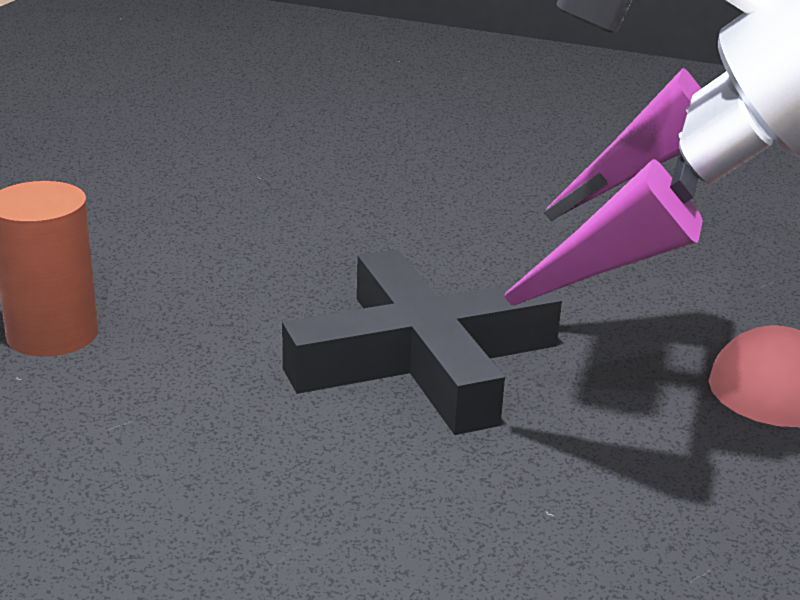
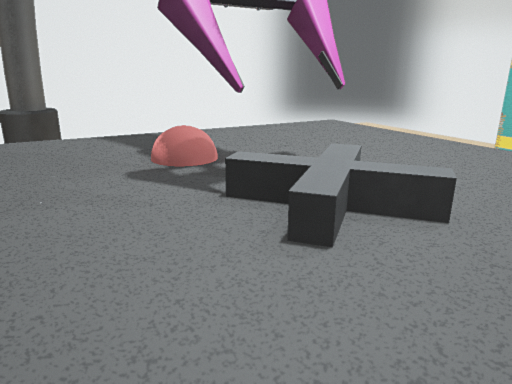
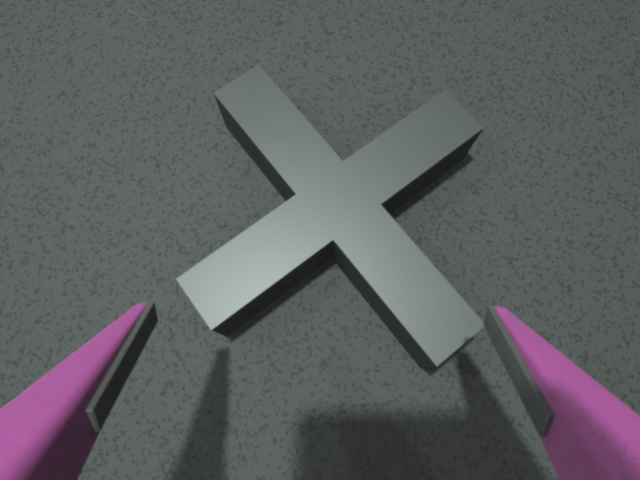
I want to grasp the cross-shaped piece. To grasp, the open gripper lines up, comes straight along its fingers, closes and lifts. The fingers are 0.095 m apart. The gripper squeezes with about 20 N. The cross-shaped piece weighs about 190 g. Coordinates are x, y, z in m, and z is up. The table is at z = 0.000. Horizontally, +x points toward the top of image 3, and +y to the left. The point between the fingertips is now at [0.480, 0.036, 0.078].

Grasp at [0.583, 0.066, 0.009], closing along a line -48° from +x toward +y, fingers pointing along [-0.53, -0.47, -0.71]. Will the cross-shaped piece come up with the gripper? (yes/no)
yes
